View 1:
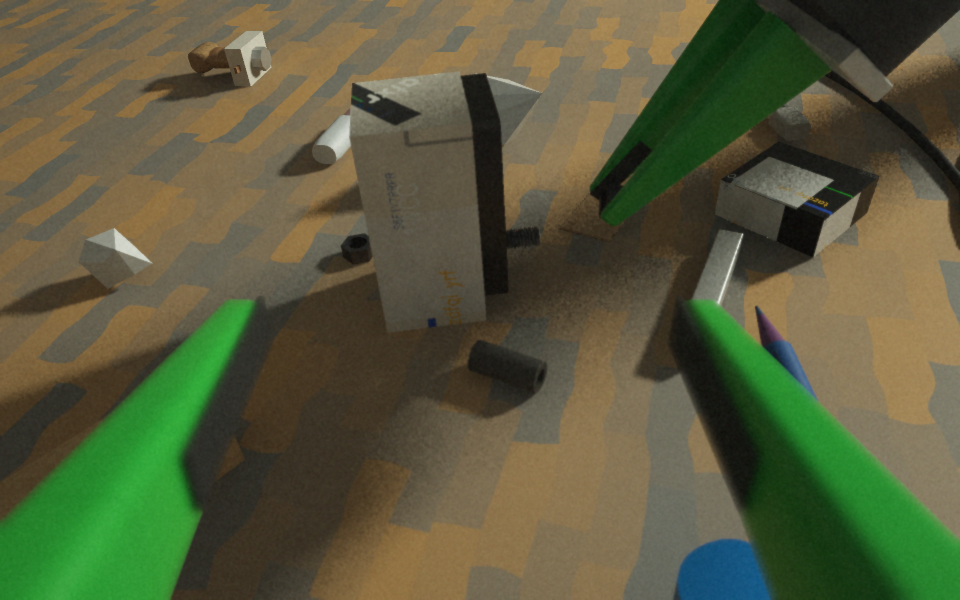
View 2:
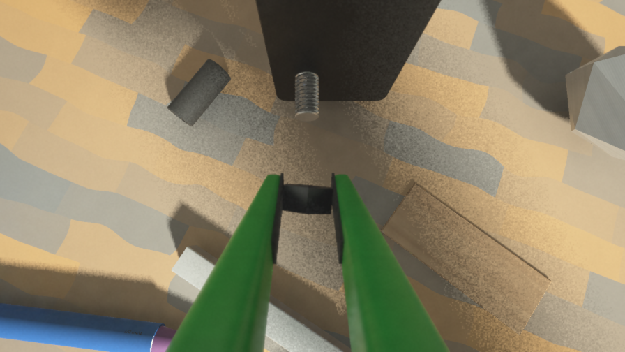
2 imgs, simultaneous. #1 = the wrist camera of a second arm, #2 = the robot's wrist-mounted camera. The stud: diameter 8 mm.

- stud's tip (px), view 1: [539, 235]
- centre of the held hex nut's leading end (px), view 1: [603, 201]
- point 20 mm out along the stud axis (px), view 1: [591, 229]
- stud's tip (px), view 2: [306, 117]
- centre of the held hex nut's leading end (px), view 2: [308, 185]
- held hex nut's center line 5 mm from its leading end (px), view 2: [306, 204]
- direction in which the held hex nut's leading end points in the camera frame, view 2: [0.08, -1.00, 0.00]
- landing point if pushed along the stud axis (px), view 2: [308, 101]
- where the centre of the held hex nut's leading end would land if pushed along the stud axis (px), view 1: [539, 209]
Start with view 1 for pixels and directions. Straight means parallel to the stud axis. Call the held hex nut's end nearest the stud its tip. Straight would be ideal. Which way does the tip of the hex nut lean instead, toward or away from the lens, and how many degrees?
Toward the lens, 2°
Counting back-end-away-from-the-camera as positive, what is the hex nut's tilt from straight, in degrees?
2 degrees
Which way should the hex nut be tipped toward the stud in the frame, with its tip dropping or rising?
dropping
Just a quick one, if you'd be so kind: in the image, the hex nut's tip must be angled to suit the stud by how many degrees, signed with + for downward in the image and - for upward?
+12°
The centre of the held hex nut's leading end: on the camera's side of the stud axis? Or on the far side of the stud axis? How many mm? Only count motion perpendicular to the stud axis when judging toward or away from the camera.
camera's side, 6 mm
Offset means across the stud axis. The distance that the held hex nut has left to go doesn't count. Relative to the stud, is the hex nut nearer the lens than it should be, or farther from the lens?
Nearer
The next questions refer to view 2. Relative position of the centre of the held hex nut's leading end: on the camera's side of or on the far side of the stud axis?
camera's side
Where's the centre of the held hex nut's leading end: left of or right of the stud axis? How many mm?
0 mm
